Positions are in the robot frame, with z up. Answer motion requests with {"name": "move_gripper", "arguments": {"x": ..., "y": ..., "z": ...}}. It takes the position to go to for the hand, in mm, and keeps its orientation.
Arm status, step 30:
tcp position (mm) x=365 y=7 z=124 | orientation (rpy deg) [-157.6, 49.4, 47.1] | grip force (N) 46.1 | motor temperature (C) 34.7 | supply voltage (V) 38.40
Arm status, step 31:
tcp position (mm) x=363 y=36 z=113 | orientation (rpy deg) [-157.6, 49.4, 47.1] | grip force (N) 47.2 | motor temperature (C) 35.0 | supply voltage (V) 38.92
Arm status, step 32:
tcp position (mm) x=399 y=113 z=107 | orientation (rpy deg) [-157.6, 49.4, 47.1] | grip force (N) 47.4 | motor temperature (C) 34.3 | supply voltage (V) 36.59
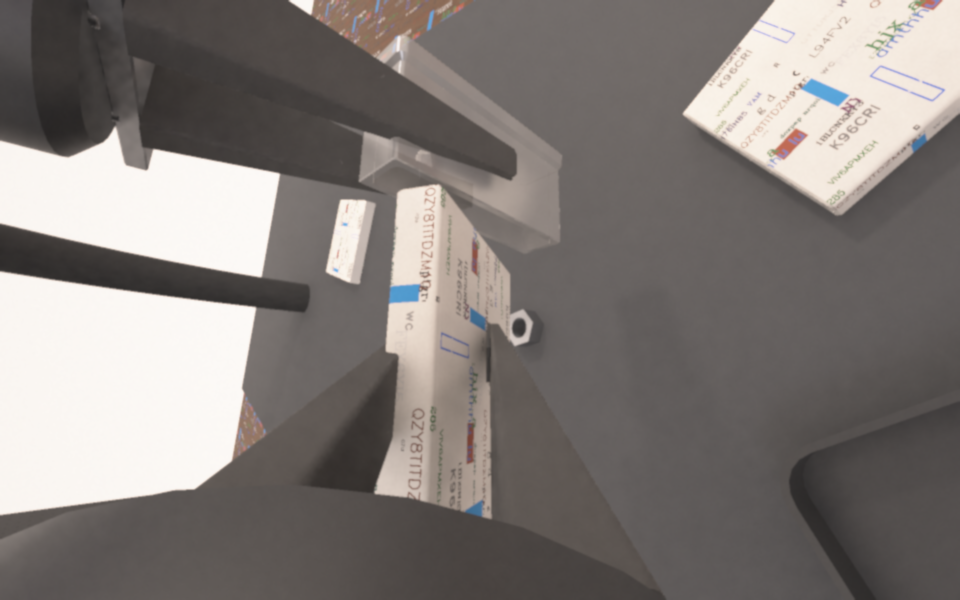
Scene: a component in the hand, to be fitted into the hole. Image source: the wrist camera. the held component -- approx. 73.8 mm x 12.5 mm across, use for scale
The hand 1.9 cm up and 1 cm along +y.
{"name": "move_gripper", "arguments": {"x": 399, "y": 123, "z": 126}}
